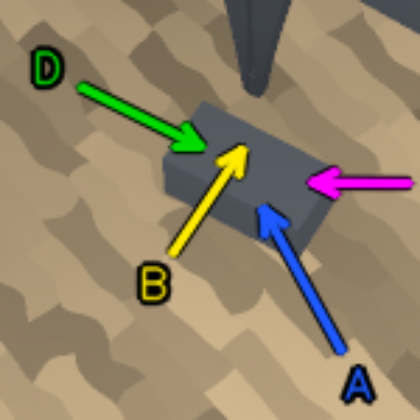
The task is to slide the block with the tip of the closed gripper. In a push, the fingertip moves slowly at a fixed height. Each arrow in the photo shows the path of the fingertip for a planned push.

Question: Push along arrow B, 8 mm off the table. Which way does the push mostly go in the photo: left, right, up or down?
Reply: up

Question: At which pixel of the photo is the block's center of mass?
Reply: (249, 180)

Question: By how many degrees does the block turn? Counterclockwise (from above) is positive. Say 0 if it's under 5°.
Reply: -42
